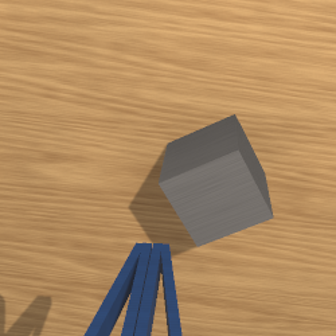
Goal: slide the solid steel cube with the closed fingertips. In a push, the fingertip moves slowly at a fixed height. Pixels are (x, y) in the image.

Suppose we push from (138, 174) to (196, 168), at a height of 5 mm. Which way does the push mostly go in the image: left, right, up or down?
right

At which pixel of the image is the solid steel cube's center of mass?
(217, 178)

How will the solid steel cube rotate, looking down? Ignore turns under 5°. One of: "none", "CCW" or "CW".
none
